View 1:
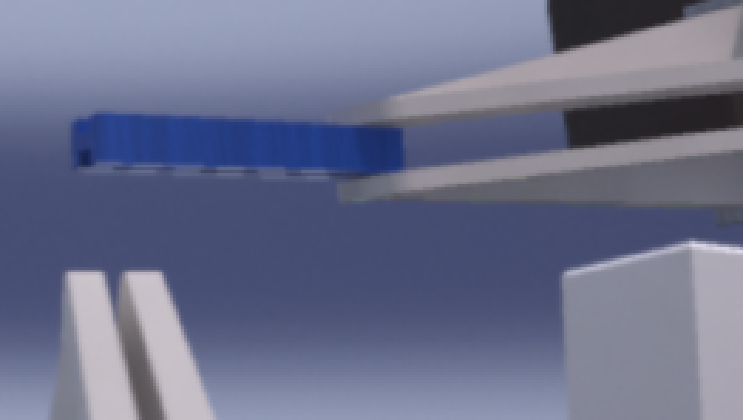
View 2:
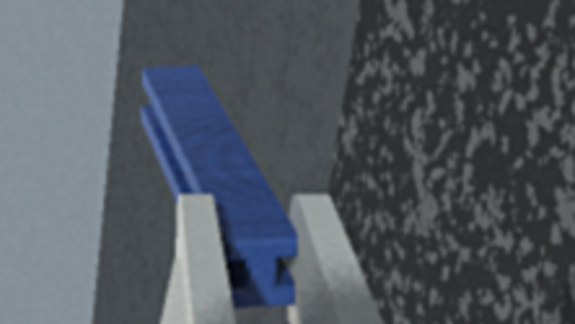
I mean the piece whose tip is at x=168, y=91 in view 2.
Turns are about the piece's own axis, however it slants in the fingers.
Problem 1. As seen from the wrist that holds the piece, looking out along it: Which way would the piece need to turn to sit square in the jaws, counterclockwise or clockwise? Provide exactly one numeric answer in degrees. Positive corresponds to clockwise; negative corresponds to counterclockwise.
0
